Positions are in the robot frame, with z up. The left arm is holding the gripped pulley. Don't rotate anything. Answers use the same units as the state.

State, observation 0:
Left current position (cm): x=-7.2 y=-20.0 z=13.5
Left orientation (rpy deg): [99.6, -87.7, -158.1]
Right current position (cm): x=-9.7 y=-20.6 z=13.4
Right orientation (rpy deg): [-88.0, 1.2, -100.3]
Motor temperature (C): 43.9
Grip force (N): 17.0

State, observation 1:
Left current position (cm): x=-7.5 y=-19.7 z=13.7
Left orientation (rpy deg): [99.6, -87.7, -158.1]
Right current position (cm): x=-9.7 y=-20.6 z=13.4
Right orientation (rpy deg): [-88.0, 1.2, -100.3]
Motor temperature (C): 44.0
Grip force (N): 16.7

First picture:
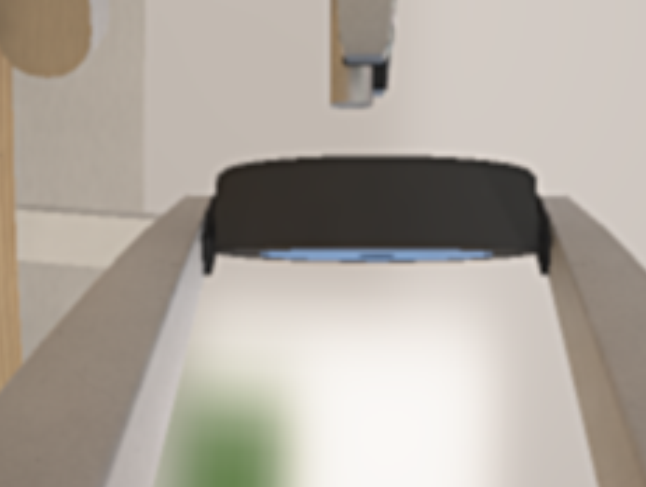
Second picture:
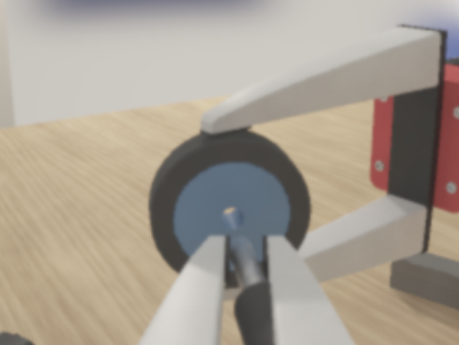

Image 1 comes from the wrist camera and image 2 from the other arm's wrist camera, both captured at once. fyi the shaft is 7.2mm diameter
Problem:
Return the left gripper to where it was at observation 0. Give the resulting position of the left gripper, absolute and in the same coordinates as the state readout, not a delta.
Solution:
x=-7.2 y=-20.0 z=13.5

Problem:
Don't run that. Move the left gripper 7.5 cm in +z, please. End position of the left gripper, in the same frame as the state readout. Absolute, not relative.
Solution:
x=-7.5 y=-19.7 z=21.2
